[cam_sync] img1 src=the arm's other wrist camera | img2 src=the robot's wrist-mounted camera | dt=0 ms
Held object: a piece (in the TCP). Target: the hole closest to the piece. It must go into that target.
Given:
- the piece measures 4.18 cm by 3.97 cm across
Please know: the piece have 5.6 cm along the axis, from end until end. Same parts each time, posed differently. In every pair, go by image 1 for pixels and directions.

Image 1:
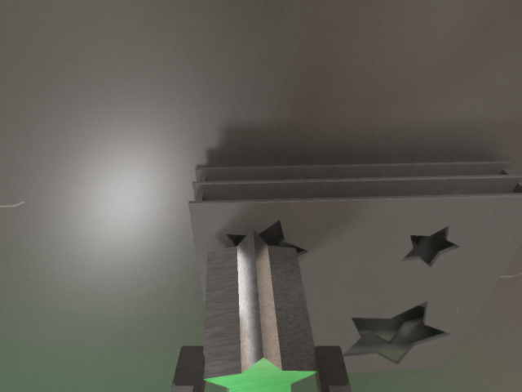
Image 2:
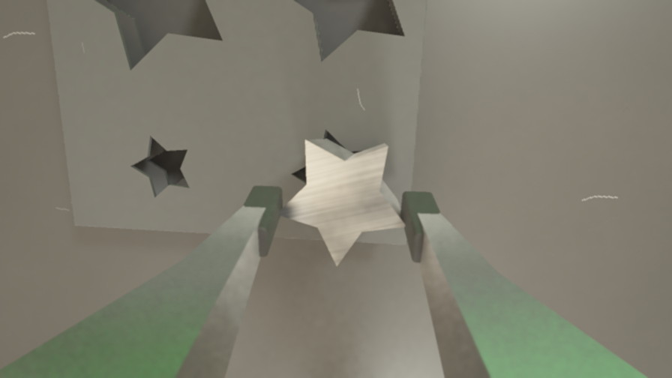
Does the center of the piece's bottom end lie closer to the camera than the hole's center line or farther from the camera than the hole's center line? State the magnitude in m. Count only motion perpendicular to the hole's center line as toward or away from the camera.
closer, 0.0009 m
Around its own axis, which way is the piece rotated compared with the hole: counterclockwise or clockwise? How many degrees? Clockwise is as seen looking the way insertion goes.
counterclockwise, 16°
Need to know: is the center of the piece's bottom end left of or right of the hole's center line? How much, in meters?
left, 0.0062 m
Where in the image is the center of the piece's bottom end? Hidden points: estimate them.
(251, 258)
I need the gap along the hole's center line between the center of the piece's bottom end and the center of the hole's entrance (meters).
0.0042 m

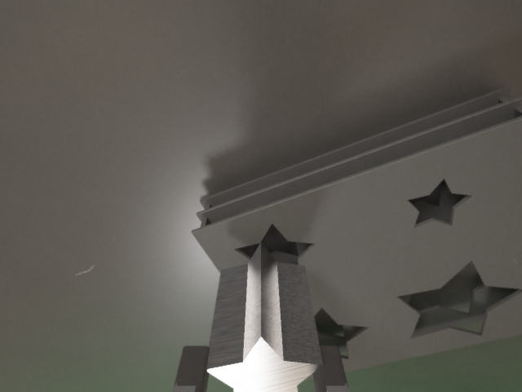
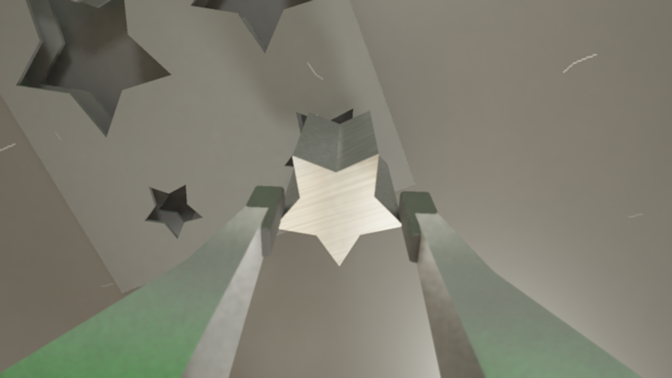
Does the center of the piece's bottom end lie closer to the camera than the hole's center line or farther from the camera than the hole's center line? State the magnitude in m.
farther, 0.0018 m
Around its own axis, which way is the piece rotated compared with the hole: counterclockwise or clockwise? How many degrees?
clockwise, 2°
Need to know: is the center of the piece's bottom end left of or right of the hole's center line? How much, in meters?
left, 0.0063 m
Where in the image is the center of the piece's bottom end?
(263, 278)
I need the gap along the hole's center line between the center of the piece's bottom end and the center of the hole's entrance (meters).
0.0140 m

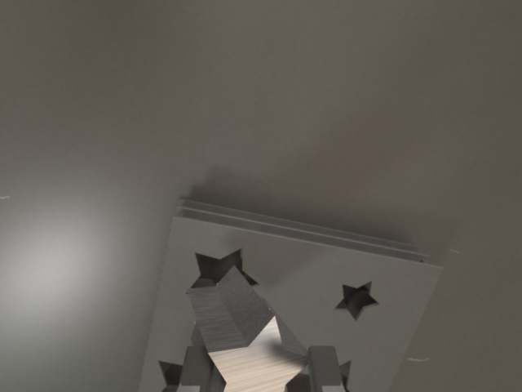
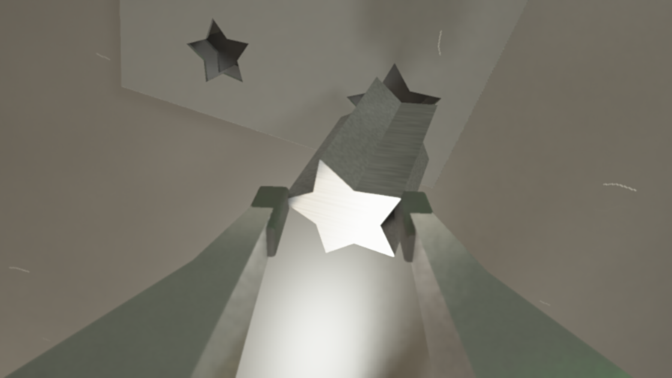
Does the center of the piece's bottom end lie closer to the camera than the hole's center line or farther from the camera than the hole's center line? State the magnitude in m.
farther, 0.0025 m
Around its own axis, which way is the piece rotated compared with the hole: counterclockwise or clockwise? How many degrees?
counterclockwise, 15°
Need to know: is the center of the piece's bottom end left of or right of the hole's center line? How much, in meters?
right, 0.0005 m
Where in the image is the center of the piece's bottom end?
(223, 306)
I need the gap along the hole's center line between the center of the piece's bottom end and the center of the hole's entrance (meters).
0.0222 m

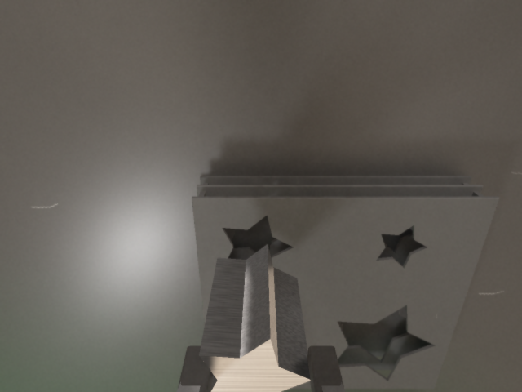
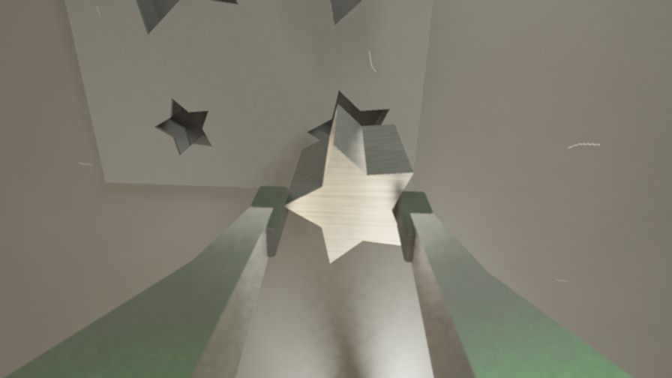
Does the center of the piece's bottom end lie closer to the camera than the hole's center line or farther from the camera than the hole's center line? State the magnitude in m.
0.0000 m
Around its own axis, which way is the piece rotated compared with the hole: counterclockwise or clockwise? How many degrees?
0°
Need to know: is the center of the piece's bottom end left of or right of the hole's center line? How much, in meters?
0.0000 m
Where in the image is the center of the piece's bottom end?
(253, 278)
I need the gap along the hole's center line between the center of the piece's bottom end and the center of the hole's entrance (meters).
0.0272 m

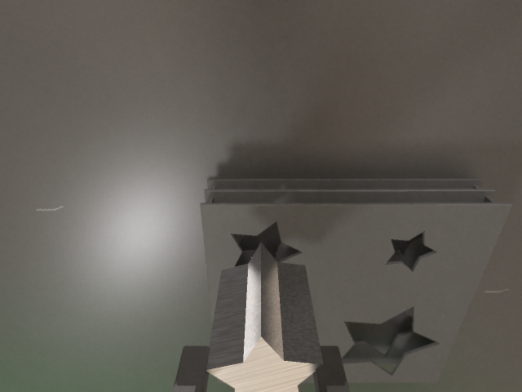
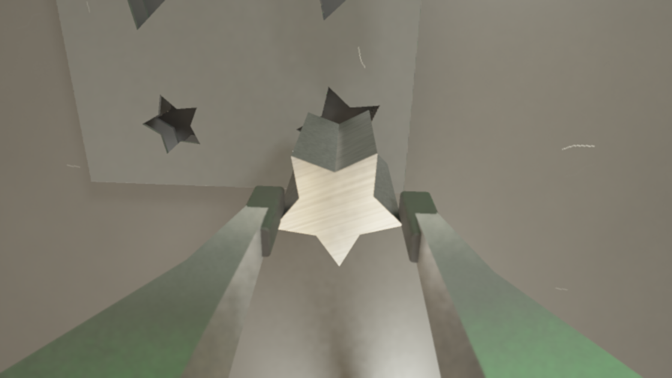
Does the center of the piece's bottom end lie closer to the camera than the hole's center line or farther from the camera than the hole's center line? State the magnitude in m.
closer, 0.0034 m
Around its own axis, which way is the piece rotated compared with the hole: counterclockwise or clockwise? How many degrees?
counterclockwise, 22°
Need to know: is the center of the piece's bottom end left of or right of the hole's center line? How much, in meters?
right, 0.0001 m
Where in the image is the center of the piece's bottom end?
(264, 278)
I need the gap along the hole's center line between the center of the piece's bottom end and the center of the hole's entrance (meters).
0.0247 m

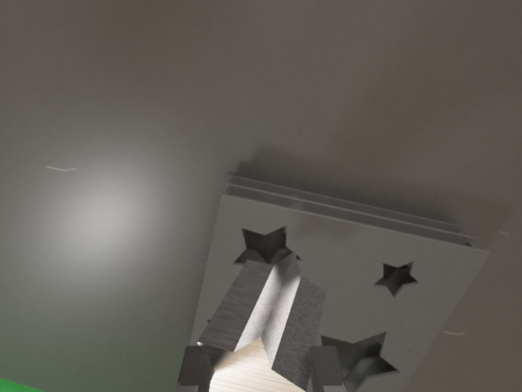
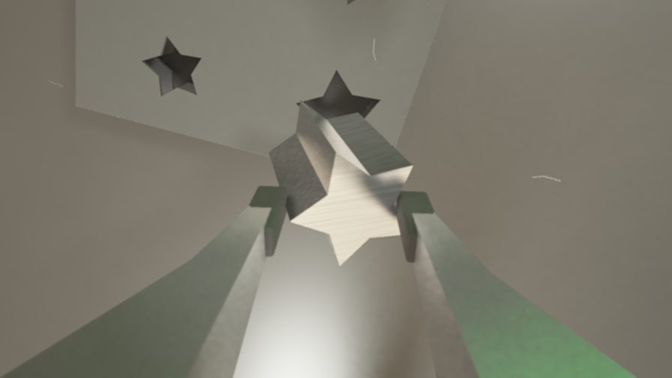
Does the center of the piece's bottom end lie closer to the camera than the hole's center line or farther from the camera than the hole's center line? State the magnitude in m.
closer, 0.0044 m
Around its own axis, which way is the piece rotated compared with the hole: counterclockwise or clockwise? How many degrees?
counterclockwise, 17°
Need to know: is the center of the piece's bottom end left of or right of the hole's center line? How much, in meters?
right, 0.0077 m
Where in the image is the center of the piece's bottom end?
(282, 285)
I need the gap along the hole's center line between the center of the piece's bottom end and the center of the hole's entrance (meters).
0.0352 m
